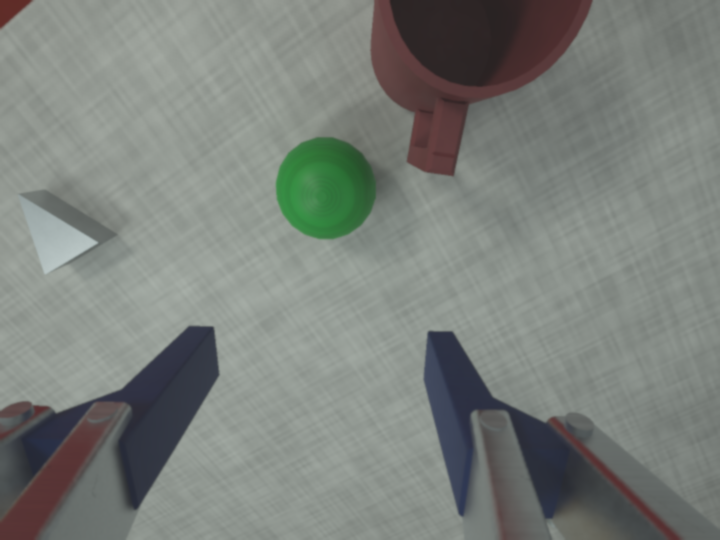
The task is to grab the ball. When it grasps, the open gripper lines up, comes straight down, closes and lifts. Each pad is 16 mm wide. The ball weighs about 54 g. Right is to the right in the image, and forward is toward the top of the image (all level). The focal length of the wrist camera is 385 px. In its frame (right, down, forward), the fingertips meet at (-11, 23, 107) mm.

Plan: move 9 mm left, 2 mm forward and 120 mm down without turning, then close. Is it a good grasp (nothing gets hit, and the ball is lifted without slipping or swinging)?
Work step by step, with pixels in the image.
Open fingertips: (274, 238) and (376, 240)
Their height above the table: 33 mm
Way in: clear.
The fingers overlap it by 15 mm from their tips.
They meet a corner or a slope.
That's too steep for friction to hold.
Answer: No.

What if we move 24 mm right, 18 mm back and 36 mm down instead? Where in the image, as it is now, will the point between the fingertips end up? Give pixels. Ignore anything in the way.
(393, 345)

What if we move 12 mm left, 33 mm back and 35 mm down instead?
(303, 380)

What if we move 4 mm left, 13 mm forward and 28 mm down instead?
(315, 275)

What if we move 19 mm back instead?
(323, 409)
